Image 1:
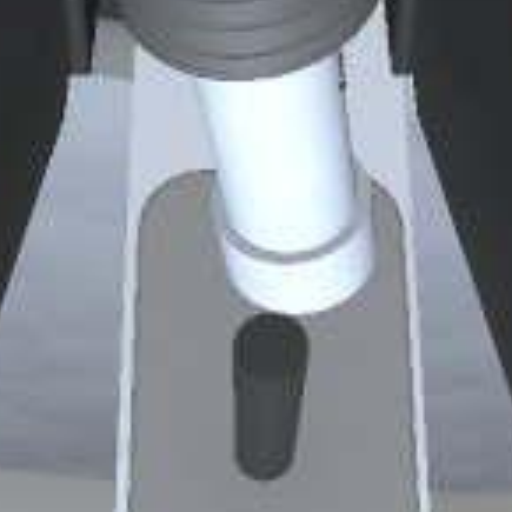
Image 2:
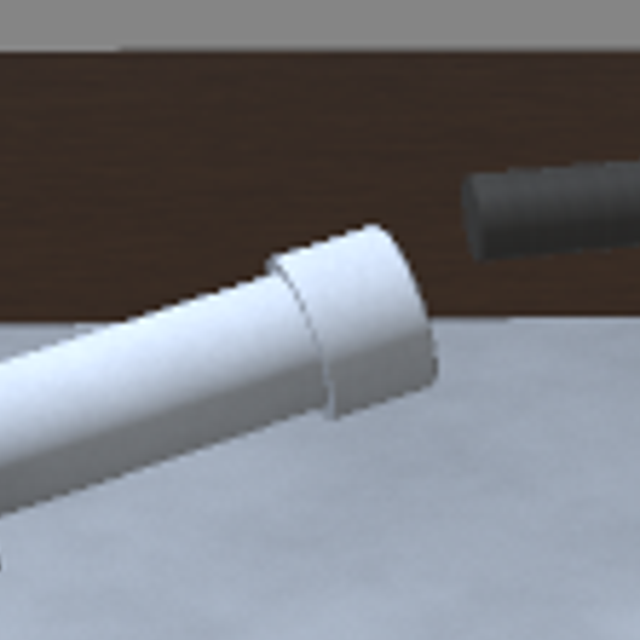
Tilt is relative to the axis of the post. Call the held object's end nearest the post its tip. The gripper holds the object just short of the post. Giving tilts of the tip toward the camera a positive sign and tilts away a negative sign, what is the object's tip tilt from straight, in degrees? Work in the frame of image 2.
-4°

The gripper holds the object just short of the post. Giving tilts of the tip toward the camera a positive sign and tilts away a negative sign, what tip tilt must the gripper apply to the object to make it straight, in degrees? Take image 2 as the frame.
+4°

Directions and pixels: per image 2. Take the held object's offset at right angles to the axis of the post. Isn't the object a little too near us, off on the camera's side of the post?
No

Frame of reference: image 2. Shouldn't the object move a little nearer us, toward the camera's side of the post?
Yes

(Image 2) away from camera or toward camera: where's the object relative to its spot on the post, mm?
away from camera, 5.3 mm

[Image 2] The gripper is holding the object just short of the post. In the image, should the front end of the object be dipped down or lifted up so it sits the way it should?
down

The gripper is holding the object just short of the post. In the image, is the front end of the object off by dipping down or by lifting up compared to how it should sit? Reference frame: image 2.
up

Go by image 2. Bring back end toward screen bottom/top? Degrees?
Toward screen top, 12°

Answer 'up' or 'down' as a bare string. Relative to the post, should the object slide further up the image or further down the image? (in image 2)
up
